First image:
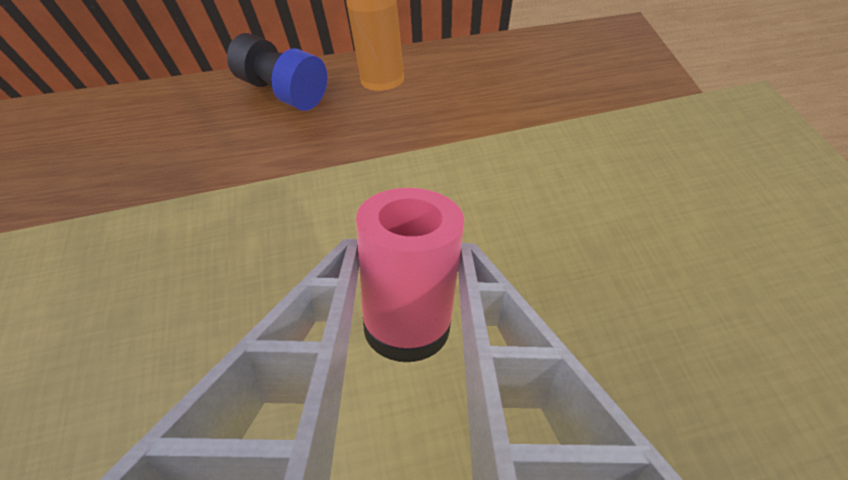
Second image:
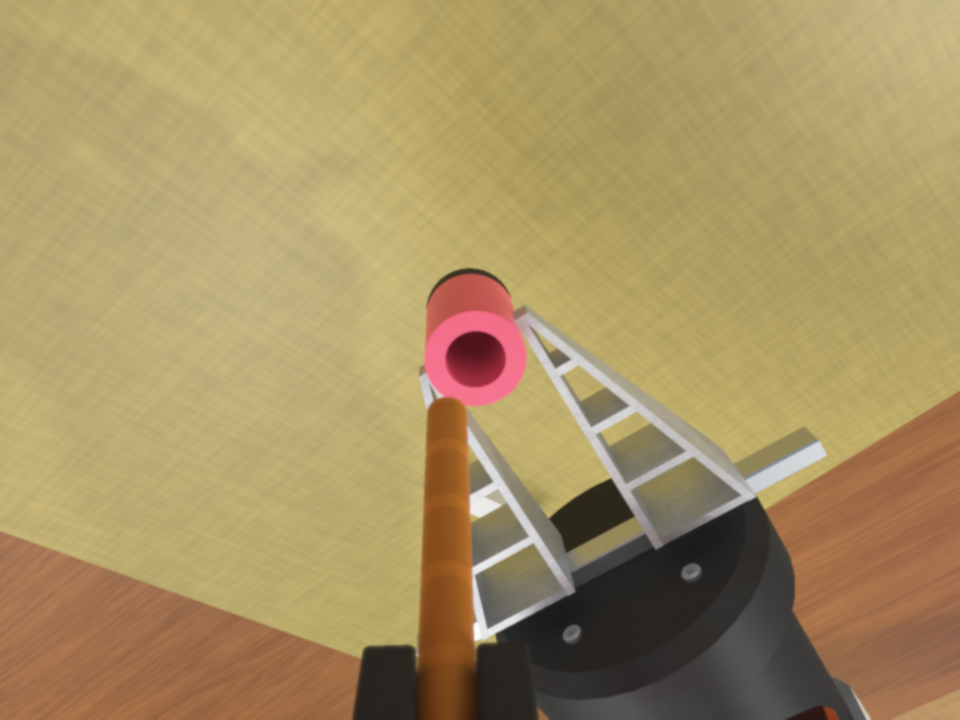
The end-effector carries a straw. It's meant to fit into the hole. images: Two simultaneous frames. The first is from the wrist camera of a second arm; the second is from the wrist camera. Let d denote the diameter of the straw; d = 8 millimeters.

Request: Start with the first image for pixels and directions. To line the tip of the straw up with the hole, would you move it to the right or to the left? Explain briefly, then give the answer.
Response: Tip at (382, 79), hole at (410, 216)
Gap along the axis ≈ 28.2 mm
Pushed straight in, it lands at (384, 206)
Its miss has a component of 26.1 px to the left
Scale that way ≈ 4.5 px/mm
Offset = 26.1 / 4.5 = 5.8 mm
Answer: right

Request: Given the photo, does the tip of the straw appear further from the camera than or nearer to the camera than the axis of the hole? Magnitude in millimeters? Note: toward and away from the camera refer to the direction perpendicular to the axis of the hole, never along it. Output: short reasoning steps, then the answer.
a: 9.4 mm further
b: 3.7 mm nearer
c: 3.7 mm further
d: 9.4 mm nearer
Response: The first image: tip at (382, 79), hole at (410, 216)
The second image: tip at (447, 413), hole at (475, 359)
Let g be the gap along the axis, d the offset away from the first image's camera, and s the offset to the right in the first image
s ≈ -5.8 mm
In the first image it looks 24.9 mm out along the axis: 0.81 g + 0.59 d + 0.02 s = 24.9
In the second image it looks 9.8 mm out along the axis: 0.37 g - 0.83 d - 0.42 s = 9.8
Solving: g = 28.2 mm, d = 3.7 mm
Answer: c

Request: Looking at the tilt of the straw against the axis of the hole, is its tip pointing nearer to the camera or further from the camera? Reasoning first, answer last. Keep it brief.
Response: Tip at (382, 79)
10 mm back along its center line: (374, 22)
If it were straight, that would be at (381, 19)
The difference has a component of 2.0 px nearer to the camera
At about 1.39 px/mm, that's 2.0 / 1.39 = 1.4 mm
Its rear end leans asin(1.4 / 10) = 8° that way, so its tip points further from the camera
Answer: further

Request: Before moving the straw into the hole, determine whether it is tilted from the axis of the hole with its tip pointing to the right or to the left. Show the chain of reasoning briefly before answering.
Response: Tip at (382, 79)
10 mm back along its center line: (374, 22)
If it were straight, that would be at (381, 19)
The difference has a component of 6.9 px to the left
At about 6.01 px/mm, that's 6.9 / 6.01 = 1.1 mm
Its rear end leans asin(1.1 / 10) = 6° that way, so its tip points to the right
Answer: right

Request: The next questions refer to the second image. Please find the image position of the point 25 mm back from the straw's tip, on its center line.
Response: (446, 499)

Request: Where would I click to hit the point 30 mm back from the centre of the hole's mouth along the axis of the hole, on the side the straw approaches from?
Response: (482, 416)

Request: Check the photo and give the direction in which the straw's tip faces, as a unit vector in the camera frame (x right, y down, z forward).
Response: [-0.04, -0.53, 0.85]

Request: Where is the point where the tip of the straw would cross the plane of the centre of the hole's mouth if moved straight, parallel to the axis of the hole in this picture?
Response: (445, 360)
